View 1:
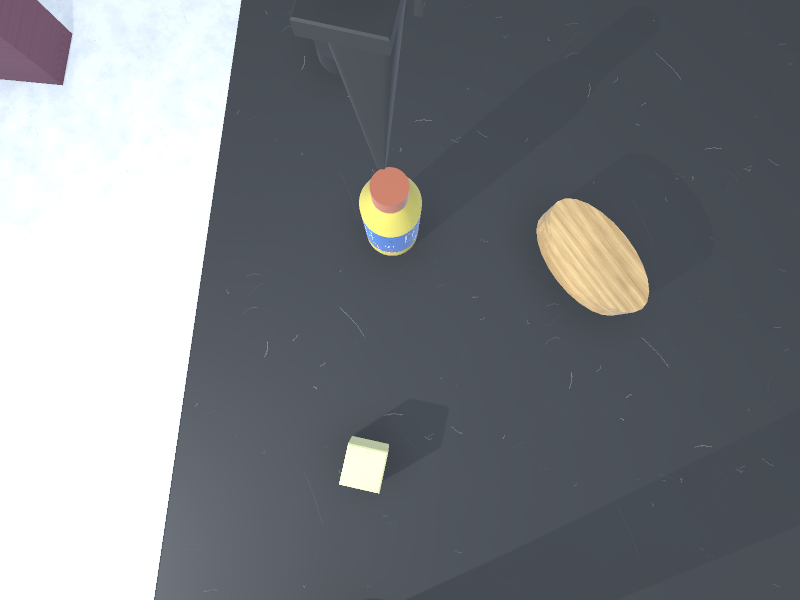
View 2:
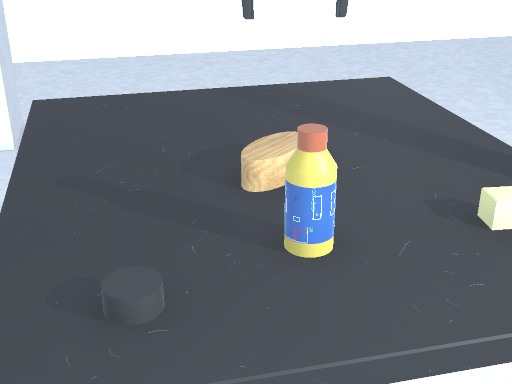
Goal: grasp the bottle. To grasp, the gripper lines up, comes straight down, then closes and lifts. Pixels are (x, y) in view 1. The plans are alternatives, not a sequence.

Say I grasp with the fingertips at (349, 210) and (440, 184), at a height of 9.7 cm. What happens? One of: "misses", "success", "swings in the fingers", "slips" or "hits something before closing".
success

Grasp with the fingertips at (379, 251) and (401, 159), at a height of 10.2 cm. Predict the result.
It's held firmly, and lifts cleanly.
